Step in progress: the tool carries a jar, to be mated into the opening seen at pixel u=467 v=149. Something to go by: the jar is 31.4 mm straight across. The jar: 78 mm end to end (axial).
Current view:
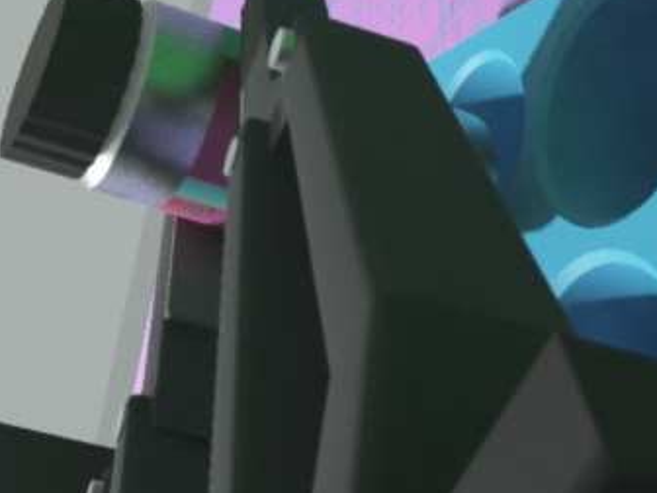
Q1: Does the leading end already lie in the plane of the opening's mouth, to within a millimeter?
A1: no

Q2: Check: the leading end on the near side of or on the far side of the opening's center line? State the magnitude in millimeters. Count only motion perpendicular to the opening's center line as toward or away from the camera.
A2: near side, 18.6 mm

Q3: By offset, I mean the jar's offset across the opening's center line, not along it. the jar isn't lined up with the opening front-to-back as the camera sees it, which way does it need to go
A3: back, away from the camera

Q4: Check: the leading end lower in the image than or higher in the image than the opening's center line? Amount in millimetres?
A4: lower, 9.9 mm
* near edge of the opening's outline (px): (514, 161)
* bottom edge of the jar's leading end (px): (431, 275)

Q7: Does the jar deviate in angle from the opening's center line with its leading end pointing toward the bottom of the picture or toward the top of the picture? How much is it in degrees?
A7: down, 1°

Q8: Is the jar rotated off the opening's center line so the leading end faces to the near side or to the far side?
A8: far side

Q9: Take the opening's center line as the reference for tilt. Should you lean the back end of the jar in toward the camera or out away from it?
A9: away
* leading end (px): (452, 200)
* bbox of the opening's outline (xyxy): [422, 57, 520, 247]
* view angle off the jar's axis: 57°
